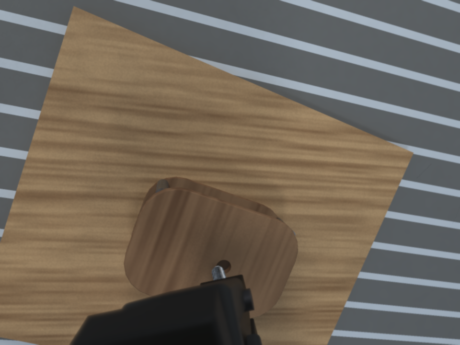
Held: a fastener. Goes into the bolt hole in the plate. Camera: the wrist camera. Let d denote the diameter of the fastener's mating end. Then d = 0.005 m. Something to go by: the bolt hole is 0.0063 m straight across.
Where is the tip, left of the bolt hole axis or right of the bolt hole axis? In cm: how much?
left, 0.27 cm
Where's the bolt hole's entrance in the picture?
x=223, y=267
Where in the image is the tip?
x=217, y=271
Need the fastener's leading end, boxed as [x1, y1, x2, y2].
[211, 265, 223, 276]
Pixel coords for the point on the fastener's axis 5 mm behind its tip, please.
x=219, y=277
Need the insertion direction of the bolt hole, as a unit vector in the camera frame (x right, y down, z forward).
[-0.17, -0.18, 0.97]
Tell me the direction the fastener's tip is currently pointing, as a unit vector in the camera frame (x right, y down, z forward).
[-0.17, -0.18, 0.97]
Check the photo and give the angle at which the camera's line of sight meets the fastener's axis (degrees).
28°
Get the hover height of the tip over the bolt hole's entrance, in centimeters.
0.14 cm
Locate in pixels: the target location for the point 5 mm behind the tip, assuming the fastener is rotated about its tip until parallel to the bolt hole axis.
x=219, y=277
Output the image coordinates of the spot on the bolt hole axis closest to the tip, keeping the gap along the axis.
x=224, y=268
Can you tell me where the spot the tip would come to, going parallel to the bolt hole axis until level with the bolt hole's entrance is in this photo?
x=217, y=269
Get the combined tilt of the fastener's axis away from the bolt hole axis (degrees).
0°
